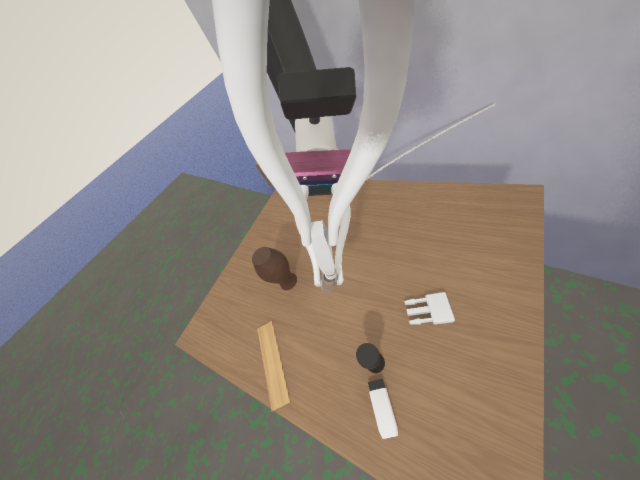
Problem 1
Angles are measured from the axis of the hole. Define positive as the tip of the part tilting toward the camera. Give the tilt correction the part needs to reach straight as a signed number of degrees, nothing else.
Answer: 5.4

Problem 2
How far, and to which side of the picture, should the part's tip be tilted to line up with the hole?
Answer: 7.7° to the left

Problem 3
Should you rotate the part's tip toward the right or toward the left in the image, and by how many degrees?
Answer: Toward the left, 7.7°
